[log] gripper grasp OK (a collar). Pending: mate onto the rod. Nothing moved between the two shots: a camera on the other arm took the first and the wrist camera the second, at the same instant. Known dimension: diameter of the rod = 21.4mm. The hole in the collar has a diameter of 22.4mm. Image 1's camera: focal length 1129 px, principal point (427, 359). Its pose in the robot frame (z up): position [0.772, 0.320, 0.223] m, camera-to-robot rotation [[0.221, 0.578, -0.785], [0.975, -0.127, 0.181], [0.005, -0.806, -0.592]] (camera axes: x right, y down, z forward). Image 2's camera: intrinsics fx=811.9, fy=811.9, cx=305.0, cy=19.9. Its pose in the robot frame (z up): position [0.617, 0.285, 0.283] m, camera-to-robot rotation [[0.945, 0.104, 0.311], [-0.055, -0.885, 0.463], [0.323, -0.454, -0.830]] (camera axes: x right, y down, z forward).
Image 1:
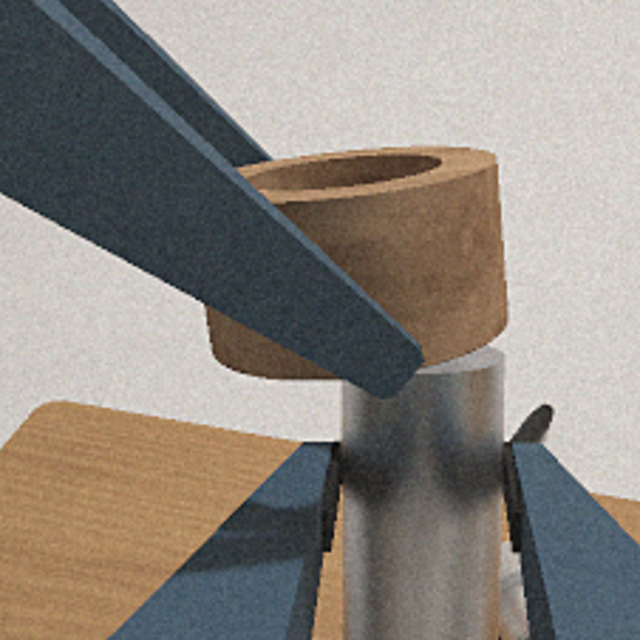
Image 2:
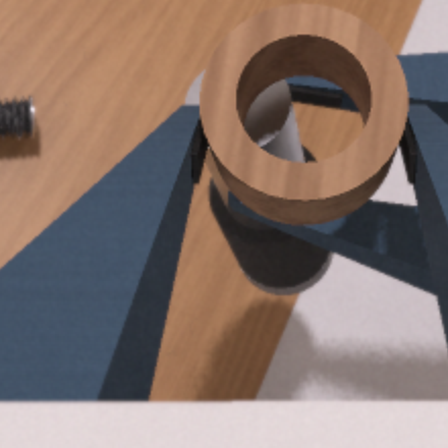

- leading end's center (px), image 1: (361, 331)
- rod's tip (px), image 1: (423, 354)
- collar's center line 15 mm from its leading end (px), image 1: (346, 204)
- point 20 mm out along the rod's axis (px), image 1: (424, 200)
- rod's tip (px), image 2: (237, 103)
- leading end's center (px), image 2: (303, 132)
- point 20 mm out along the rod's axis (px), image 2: (220, 52)
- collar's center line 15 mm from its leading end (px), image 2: (303, 104)
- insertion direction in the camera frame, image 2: [0.08, 0.54, 0.84]
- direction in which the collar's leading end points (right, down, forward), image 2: [0.00, 0.44, 0.90]
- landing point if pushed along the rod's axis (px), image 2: (306, 145)
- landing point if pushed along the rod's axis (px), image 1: (361, 381)

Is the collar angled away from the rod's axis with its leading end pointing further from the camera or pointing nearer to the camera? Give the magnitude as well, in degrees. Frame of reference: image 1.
further, 5.6 degrees

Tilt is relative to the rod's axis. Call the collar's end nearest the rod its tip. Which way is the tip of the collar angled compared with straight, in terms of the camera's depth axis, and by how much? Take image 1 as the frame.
Away from the camera, 5.6°

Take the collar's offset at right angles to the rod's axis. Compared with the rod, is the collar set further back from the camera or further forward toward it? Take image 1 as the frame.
Further forward

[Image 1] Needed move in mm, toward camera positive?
-15 mm

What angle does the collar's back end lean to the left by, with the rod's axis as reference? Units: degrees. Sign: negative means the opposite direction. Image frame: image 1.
5.9

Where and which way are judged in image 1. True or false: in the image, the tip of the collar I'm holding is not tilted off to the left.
True

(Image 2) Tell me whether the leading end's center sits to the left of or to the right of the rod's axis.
right

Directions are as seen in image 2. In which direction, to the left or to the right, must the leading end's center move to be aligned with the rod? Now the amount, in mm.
left, 11 mm
